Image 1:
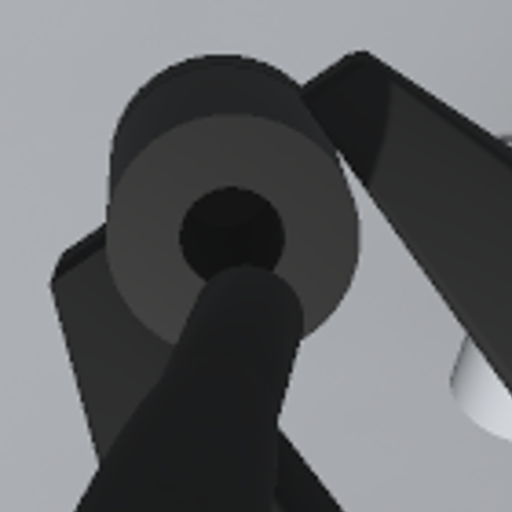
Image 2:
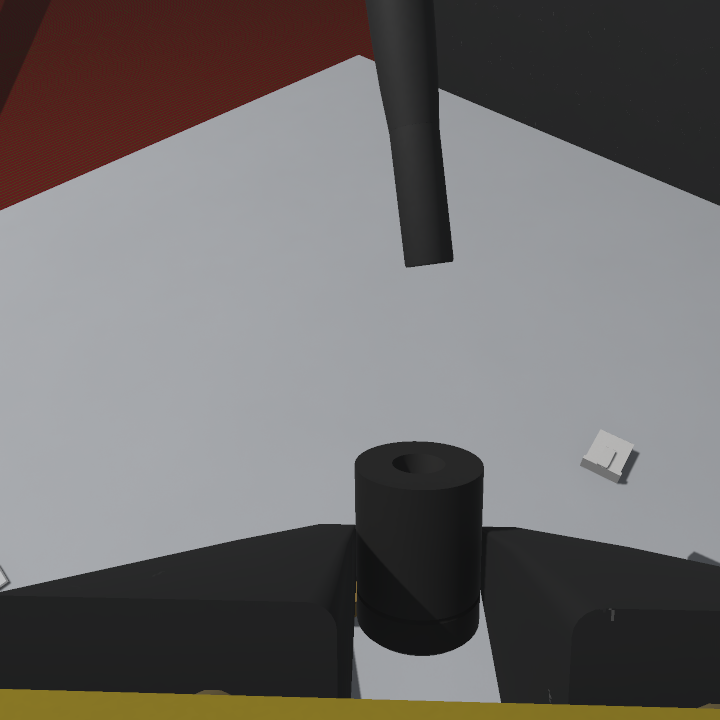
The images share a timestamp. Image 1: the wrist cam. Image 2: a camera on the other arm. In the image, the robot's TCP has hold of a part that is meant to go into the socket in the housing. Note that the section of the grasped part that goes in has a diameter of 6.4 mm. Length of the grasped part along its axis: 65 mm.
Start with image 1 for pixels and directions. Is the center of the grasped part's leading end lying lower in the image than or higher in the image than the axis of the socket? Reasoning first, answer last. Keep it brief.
Leading end at [249, 317], socket at [232, 237]
Gap along the axis ≈ 26.8 mm
Pushed straight in, it lands at [232, 205]
Its miss has a component of 32.0 px toward the top of the picture
Scale that way ≈ 14.0 px/mm
Offset = 32.0 / 14.0 = 2.3 mm
So: higher
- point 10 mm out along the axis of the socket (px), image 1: [237, 276]
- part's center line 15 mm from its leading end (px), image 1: [219, 399]
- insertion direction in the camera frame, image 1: [0.12, -0.17, 0.98]
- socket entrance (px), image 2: [418, 463]
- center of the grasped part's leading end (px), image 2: [429, 264]
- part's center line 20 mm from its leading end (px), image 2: [411, 106]
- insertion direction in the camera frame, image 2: [0.01, 0.98, 0.22]
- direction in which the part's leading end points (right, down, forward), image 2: [0.13, 0.98, 0.13]
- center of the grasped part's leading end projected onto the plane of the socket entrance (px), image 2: [427, 458]
